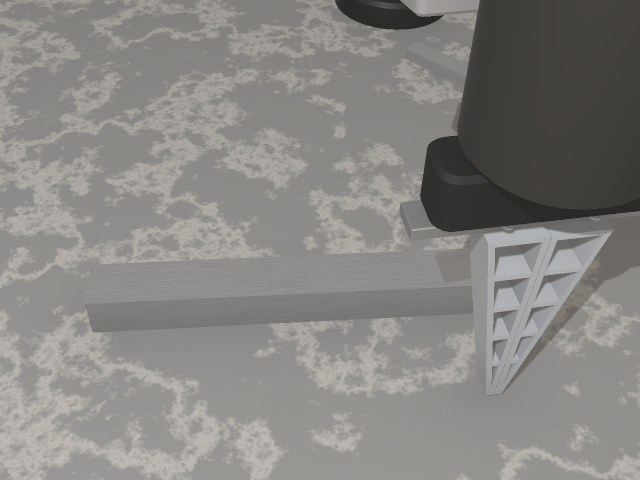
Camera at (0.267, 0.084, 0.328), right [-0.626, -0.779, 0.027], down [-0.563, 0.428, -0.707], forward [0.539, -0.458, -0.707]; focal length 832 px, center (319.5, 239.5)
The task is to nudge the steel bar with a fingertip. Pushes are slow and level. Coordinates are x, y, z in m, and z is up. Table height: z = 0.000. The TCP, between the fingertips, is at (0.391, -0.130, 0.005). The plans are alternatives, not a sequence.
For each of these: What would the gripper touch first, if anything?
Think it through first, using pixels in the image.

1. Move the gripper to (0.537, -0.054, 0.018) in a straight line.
Path of the gripper's tip: (489, 382) to (183, 256)
Height above the table: 0.005 m to 0.018 m
After 0.082 m, a finger hits the steel bar at (341, 291).
Answer: The steel bar

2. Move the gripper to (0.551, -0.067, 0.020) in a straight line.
Path of the gripper's tip: (489, 382) to (189, 227)
Height above the table: 0.005 m to 0.020 m
After 0.069 m, a finger hits the steel bar at (372, 290).
Answer: The steel bar
